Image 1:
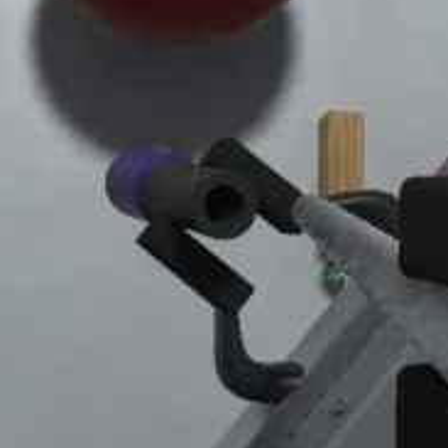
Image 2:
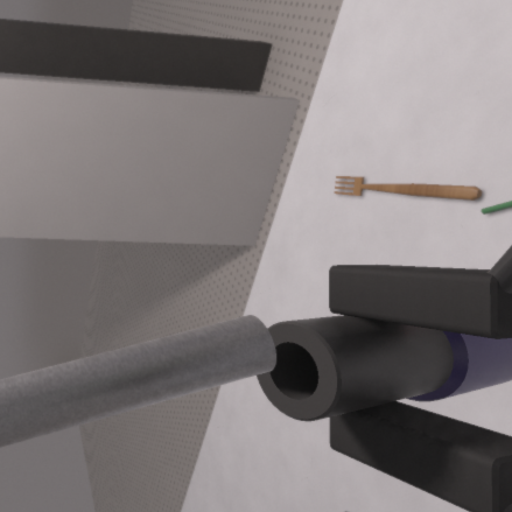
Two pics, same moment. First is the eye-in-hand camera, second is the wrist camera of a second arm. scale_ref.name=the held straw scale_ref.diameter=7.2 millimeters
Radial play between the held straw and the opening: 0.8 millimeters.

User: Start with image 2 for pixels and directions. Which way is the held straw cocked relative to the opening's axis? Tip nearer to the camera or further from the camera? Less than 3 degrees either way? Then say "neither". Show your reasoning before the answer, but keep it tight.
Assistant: If it were straight, the held straw would be seen about 41° from end-on
It's seen about 62° from end-on
Its rear end leans 62 - 41 = 21° further from the camera, so its tip points nearer to the camera
=> nearer
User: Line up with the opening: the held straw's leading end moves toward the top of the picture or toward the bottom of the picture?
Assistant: down
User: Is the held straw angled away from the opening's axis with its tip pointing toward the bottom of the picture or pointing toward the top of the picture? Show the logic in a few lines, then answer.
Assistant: Tip at (258, 343)
30 mm back along its center line: (26, 405)
If it were straight, that would be at (46, 369)
The difference has a component of 31.4 px toward the bottom of the picture
At about 9.69 px/mm, that's 31.4 / 9.69 = 3.2 mm
Its rear end leans asin(3.2 / 30) = 6° that way, so its tip points toward the top of the picture
=> up
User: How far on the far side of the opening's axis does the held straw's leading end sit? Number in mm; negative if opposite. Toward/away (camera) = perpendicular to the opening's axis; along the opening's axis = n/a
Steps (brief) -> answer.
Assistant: Image 2: tip at (258, 343), opening at (292, 370)
Image 1: tip at (311, 211), opening at (224, 205)
Let g be the gap along the axis, d the offset away from image 2's camera, and s the offset downward in image 2
s ≈ -4.3 mm
In image 2 it looks 2.9 mm out along the axis: 0.63 g + 0.78 d + 0.03 s = 2.9
In image 1 it looks 16.2 mm out along the axis: 0.39 g - 0.91 d - 0.12 s = 16.2
Solving: g = 17.1 mm, d = -9.9 mm
=> -9.9
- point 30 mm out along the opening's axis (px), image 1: (288, 221)
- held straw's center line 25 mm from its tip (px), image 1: (324, 221)
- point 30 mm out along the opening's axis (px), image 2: (136, 397)
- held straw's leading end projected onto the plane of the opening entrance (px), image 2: (342, 332)
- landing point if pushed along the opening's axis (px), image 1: (273, 203)
